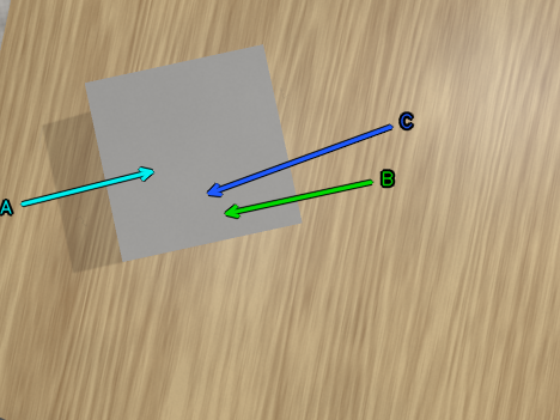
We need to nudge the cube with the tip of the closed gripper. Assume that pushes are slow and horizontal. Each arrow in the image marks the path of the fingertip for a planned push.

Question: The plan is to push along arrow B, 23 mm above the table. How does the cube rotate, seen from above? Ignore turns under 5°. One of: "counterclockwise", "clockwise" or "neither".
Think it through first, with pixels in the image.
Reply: The push goes from [370, 182] to [227, 213].
In the image, it goes mostly left.
The center of mass is at [197, 157].
The push's line passes below the center of mass.
Pushing left, below the center of mass, turns it clockwise.
Answer: clockwise
